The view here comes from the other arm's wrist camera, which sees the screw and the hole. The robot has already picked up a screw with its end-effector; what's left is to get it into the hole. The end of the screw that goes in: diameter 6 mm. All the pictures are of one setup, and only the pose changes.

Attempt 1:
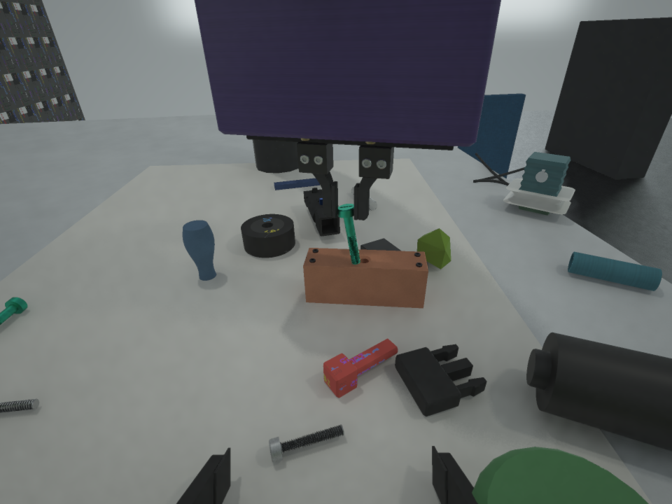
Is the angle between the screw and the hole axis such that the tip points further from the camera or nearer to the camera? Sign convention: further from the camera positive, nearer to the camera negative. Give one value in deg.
-2
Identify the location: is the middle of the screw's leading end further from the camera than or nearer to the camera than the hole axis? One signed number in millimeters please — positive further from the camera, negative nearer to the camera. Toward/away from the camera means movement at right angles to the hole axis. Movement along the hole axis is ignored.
-5

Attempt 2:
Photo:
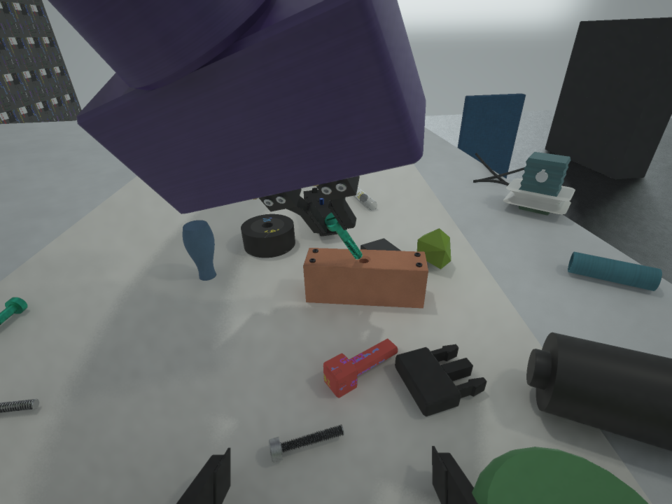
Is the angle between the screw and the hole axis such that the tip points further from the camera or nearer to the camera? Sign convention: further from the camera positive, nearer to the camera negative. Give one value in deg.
22
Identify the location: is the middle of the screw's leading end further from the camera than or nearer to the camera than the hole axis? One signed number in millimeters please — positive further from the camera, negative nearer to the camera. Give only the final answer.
-2

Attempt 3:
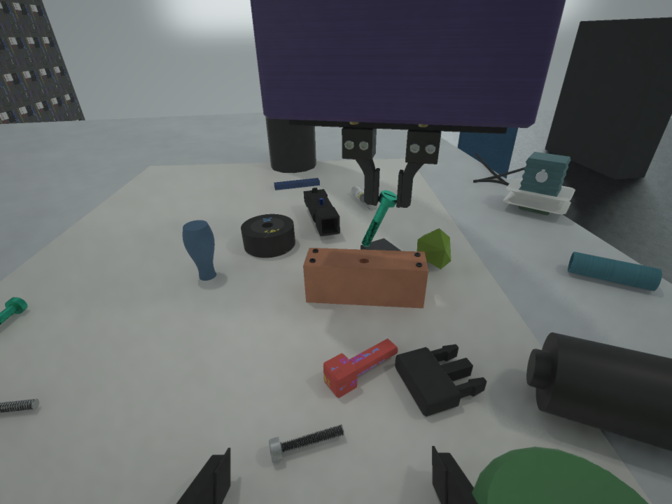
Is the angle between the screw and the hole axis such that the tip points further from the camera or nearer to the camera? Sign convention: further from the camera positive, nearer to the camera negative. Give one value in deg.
8
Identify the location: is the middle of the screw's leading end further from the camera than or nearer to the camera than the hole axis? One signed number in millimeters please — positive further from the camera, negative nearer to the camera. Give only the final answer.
4

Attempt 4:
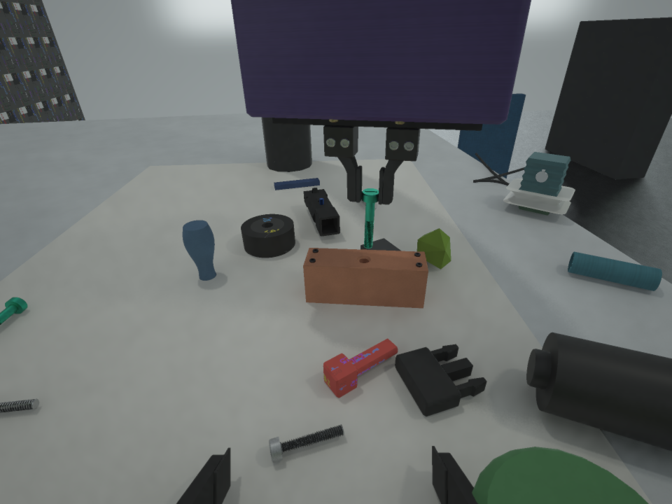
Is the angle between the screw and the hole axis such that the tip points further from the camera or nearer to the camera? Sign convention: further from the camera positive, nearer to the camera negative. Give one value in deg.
3
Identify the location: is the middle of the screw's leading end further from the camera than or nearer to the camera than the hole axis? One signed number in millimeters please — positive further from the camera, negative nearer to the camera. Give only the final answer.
4

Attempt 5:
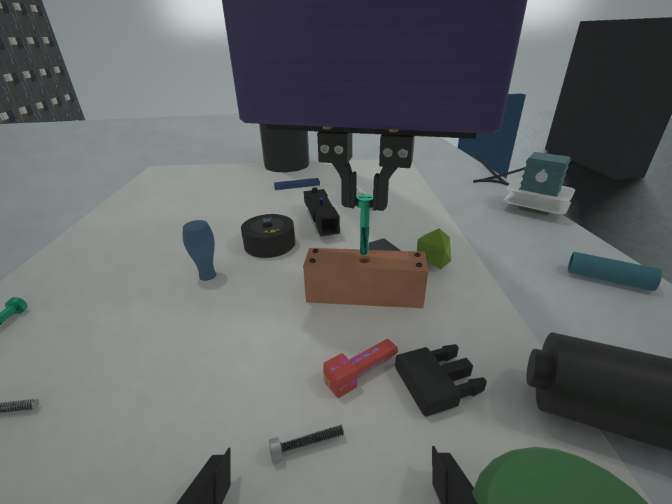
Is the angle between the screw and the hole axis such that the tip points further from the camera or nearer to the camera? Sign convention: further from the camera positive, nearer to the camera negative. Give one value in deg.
0
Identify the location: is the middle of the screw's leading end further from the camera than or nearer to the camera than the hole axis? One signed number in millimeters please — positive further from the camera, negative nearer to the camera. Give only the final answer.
0

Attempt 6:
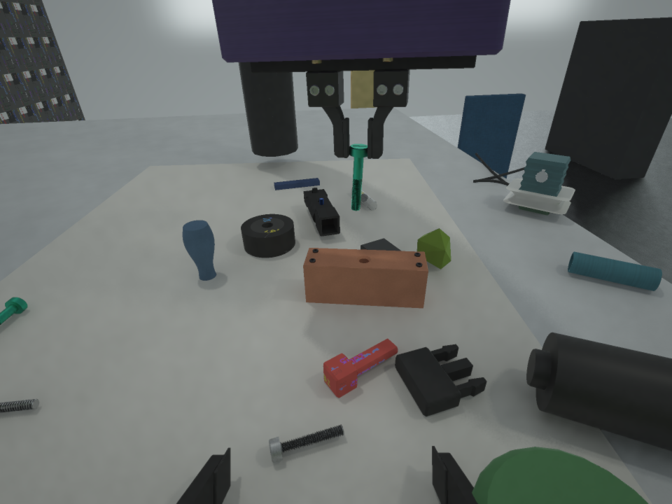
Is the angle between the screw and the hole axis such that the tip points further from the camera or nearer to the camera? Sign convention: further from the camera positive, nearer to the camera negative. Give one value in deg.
1
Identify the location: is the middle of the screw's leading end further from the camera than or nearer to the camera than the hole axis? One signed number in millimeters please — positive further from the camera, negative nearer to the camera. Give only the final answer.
4

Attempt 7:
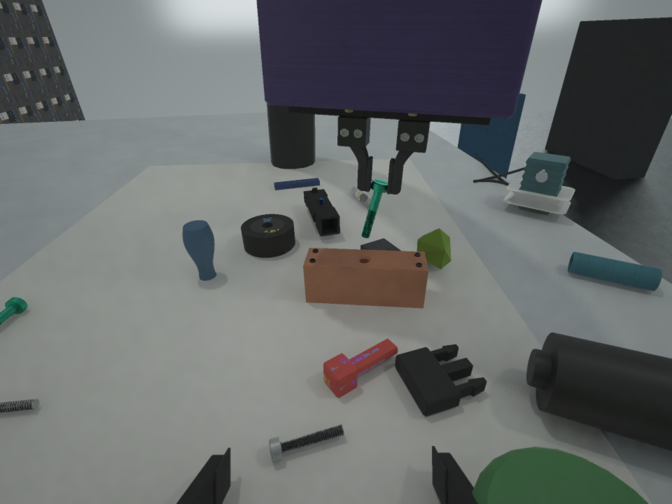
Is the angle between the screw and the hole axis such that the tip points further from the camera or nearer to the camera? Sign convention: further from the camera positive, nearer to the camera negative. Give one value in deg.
-3
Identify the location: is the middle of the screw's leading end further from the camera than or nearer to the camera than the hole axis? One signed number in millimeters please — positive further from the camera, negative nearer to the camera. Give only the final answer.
13

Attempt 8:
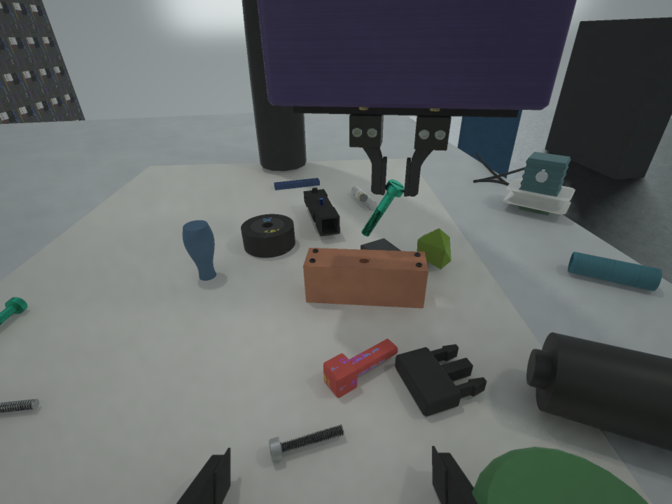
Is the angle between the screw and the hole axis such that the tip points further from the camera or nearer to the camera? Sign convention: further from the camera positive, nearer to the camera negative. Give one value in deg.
6
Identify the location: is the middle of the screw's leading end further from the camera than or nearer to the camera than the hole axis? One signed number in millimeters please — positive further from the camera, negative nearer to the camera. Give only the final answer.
2
